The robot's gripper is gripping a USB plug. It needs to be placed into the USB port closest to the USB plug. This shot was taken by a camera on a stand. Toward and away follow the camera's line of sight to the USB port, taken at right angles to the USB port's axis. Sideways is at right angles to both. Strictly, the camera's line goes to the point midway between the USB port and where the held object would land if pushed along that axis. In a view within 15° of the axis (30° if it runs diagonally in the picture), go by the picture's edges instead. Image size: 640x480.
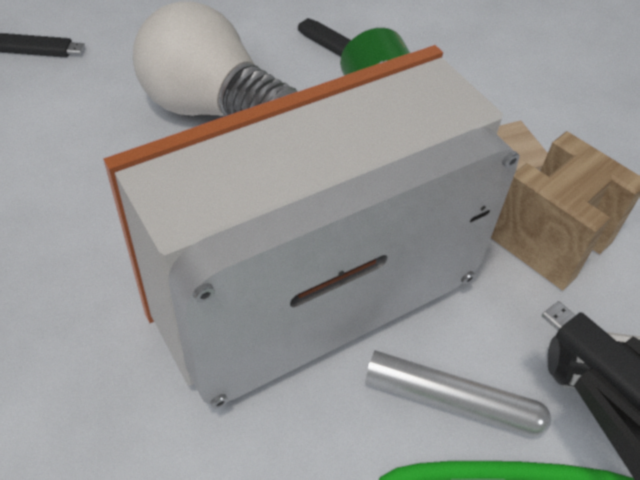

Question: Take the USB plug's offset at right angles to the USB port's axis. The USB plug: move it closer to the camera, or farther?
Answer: Farther

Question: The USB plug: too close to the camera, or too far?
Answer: Too close

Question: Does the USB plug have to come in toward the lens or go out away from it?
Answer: out

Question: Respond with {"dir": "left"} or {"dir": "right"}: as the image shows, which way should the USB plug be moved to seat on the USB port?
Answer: {"dir": "right"}

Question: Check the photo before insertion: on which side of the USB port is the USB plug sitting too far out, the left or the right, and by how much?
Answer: The left, 3.6 mm

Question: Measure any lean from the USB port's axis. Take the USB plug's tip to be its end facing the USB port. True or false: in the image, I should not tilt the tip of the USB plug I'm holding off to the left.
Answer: True

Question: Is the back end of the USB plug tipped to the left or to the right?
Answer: right

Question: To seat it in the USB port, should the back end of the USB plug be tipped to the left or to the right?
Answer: left
